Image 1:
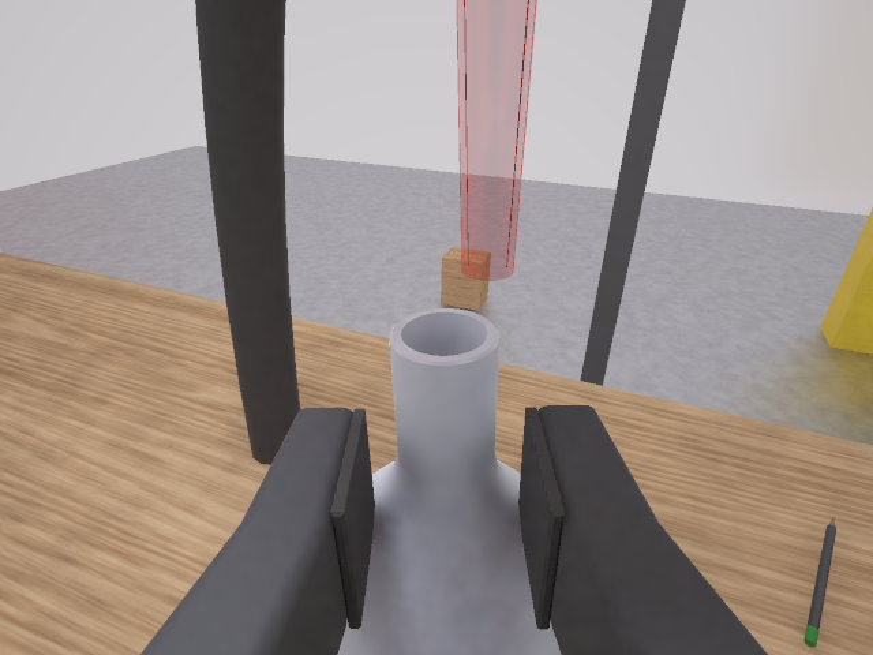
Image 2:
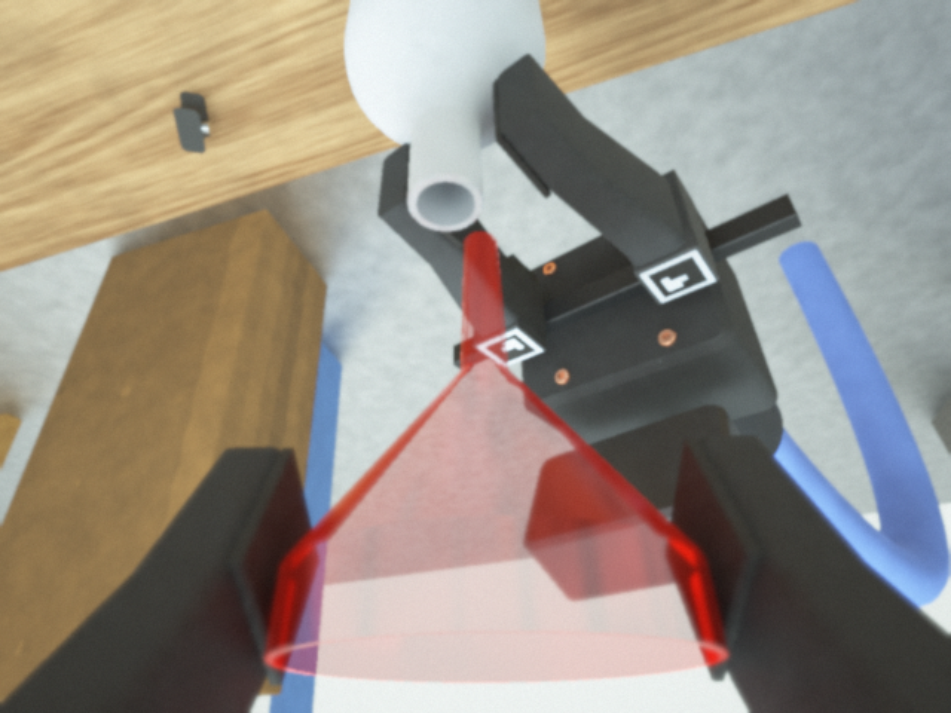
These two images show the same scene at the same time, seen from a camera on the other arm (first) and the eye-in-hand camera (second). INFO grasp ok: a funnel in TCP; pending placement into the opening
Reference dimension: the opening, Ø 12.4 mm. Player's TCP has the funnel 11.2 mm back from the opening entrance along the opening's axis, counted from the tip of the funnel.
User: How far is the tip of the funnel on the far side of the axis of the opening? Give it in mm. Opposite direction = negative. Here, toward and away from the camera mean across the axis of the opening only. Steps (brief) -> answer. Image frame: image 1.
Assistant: Image 1: leading end at [487, 271], opening at [444, 332]
Image 2: leading end at [480, 243], opening at [445, 205]
Let g be the gap along the axis, d the offset away from image 1's camera, and s the offset to the right in image 1
s ≈ 5.7 mm
In image 1 it looks 7.7 mm out along the axis: 0.86 g + 0.5 d - 0.02 s = 7.7
In image 2 it looks 7.3 mm out along the axis: 0.68 g - 0.59 d - 0.44 s = 7.3
Solving: g = 11.2 mm, d = -3.7 mm
So: -3.7
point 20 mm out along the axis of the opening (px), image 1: [442, 194]
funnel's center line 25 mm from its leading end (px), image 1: [494, 46]
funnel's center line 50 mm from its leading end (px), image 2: [488, 486]
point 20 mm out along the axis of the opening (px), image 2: [446, 278]
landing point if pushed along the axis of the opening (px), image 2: [478, 203]
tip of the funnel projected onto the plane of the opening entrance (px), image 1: [485, 347]
